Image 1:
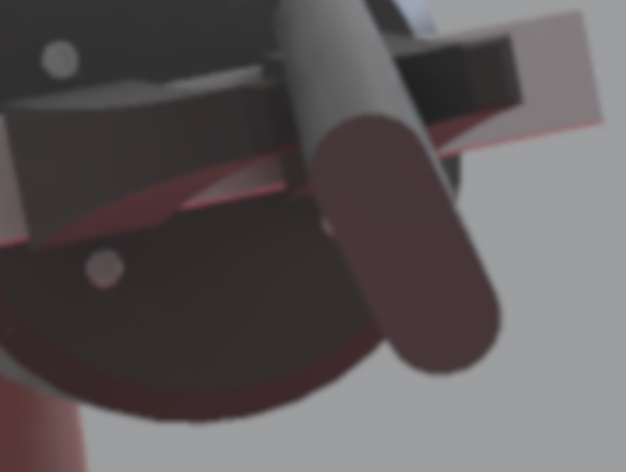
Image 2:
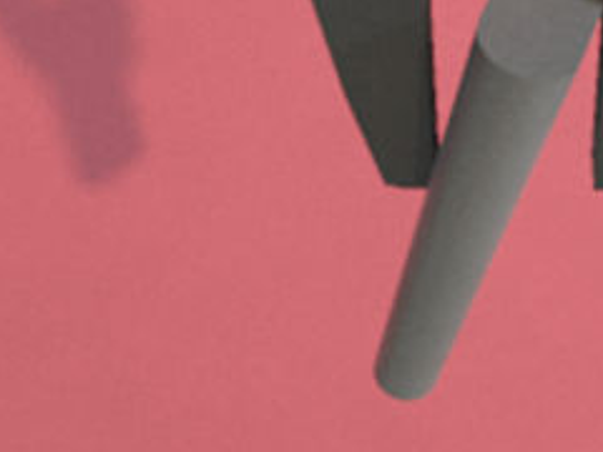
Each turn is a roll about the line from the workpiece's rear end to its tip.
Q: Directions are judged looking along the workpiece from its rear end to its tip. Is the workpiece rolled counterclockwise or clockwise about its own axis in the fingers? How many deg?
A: 18 degrees clockwise
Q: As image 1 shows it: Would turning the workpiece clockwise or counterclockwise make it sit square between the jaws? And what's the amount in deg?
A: 18 degrees clockwise
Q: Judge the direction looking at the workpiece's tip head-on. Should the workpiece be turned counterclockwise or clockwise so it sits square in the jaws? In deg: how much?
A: 18 degrees clockwise
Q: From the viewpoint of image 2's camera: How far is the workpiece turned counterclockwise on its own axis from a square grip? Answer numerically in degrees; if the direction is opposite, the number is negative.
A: -18
